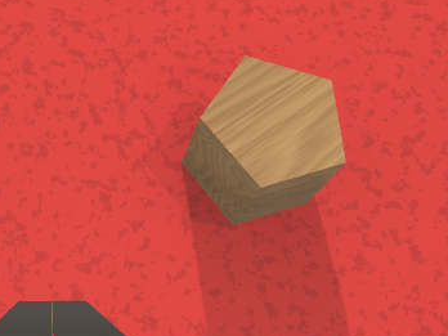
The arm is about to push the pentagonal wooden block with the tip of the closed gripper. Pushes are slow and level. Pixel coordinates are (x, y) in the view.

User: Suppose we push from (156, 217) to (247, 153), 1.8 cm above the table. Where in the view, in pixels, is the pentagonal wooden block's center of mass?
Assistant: (261, 143)

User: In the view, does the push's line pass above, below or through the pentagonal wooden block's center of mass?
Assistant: Through it

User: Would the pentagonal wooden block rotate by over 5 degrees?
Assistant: No
